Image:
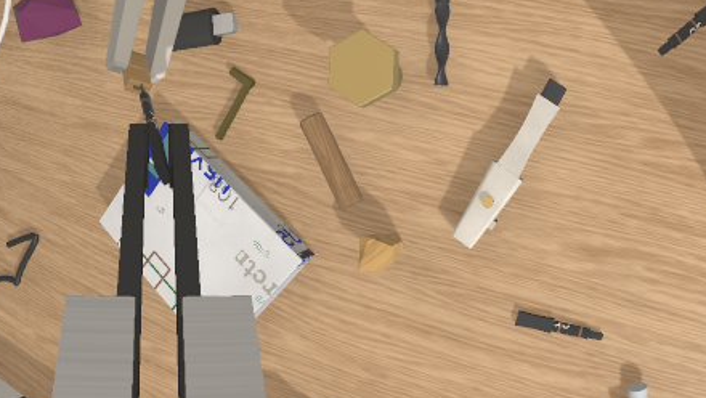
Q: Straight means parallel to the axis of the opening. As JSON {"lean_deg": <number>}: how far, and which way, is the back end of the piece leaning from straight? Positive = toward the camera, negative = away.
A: {"lean_deg": 3}
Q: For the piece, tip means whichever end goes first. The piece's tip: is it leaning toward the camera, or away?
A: away
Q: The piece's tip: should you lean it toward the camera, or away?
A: toward
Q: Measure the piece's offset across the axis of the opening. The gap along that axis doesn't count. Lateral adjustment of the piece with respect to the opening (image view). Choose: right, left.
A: Left
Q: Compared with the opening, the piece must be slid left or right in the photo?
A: Left
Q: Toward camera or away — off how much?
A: 1 mm toward the camera.
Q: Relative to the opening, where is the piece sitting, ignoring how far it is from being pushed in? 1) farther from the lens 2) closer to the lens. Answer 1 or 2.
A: 2
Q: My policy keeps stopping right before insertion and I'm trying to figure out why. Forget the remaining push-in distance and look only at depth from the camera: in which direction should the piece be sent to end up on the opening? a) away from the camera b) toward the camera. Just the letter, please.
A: a
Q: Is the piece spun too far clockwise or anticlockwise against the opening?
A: clockwise
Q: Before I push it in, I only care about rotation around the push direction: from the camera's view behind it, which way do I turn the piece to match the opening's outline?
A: Counterclockwise
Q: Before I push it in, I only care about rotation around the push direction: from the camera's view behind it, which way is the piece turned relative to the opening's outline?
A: Clockwise
